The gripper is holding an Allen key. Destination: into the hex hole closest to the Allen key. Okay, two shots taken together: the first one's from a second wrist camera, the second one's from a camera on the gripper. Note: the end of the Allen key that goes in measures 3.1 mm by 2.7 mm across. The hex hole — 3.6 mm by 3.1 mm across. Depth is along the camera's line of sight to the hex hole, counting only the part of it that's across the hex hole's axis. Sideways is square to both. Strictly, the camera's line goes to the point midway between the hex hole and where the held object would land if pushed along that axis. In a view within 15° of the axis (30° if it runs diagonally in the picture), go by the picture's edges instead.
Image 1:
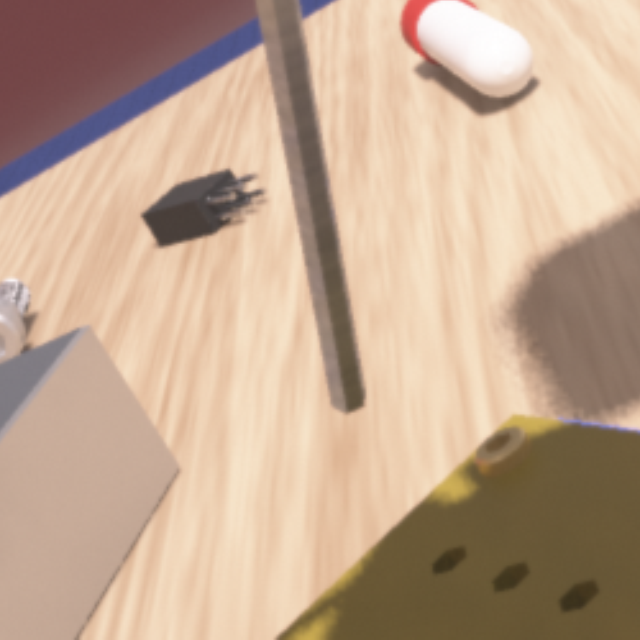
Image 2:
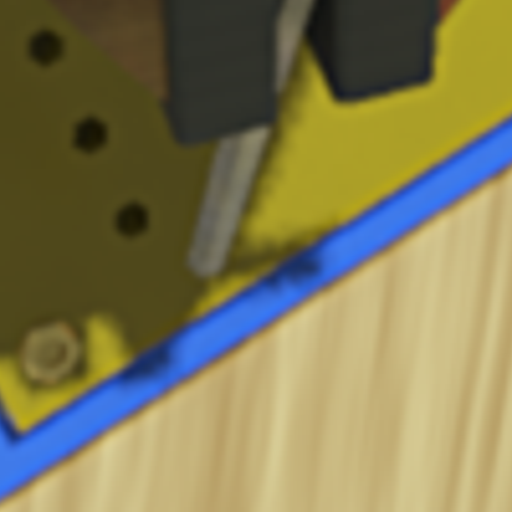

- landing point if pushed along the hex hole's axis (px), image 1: (449, 560)

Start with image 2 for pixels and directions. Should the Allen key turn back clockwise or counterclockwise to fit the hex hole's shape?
counterclockwise
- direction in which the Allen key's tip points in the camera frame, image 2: [-0.10, 0.31, 0.94]
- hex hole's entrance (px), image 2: (132, 220)
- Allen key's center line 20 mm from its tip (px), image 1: (316, 219)

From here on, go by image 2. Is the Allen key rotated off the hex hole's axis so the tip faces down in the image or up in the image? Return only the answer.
down

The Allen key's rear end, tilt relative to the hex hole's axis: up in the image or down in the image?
up
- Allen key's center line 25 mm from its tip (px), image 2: (232, 173)
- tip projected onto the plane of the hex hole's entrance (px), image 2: (132, 220)
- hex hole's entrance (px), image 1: (449, 560)
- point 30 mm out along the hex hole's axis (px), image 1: (258, 257)

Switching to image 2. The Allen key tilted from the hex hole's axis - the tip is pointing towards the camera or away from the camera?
away

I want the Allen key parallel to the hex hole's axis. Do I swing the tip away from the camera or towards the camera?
towards
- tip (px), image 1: (349, 400)
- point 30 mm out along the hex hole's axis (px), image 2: (282, 298)
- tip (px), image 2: (206, 258)

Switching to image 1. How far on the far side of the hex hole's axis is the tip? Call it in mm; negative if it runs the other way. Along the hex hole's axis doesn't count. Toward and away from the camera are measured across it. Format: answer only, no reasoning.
0
